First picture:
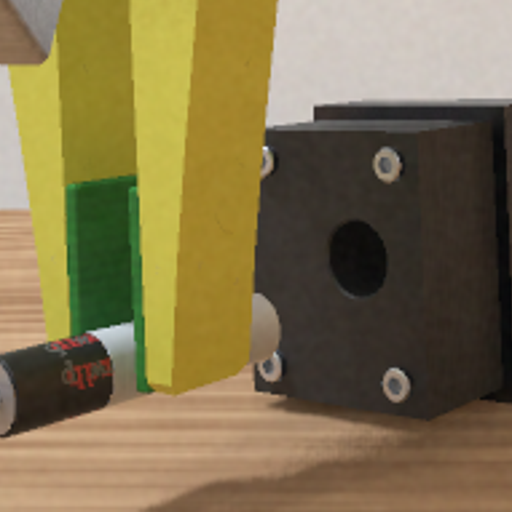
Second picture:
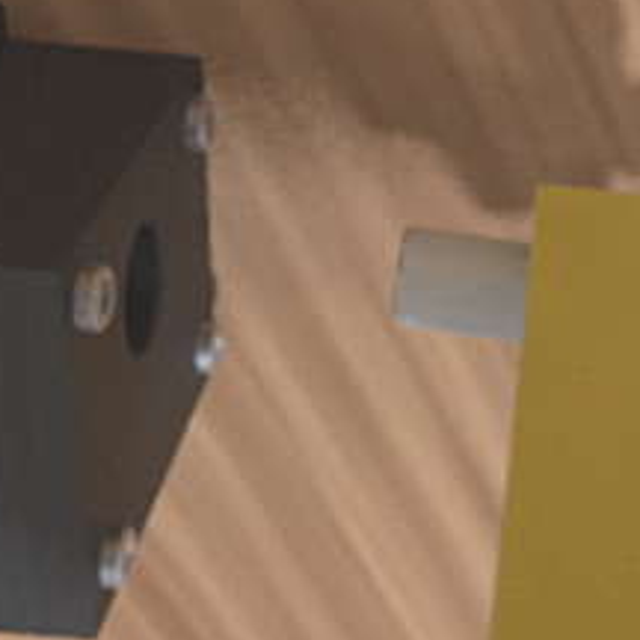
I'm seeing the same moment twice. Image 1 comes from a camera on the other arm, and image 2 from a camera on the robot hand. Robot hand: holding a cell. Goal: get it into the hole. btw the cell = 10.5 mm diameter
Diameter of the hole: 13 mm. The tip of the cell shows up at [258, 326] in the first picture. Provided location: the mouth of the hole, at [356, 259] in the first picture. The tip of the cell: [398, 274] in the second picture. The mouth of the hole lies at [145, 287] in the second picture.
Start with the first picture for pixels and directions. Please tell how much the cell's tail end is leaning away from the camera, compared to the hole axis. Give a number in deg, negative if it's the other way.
+4
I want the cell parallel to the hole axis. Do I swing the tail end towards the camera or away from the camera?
towards
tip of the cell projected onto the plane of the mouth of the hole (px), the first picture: [359, 296]
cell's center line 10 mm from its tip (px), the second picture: [495, 288]
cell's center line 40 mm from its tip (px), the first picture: [22, 390]
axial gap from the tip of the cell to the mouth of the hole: 24 mm
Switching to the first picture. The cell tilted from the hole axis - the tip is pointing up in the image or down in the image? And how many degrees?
down, 1°
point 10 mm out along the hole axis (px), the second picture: [248, 296]
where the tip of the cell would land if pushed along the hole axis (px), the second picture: [162, 253]
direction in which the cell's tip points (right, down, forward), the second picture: [-0.98, -0.15, -0.09]
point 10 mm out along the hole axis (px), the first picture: [316, 269]
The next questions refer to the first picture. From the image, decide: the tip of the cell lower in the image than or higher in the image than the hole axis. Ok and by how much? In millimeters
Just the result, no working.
lower, 6 mm
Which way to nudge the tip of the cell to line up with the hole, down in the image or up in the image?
up
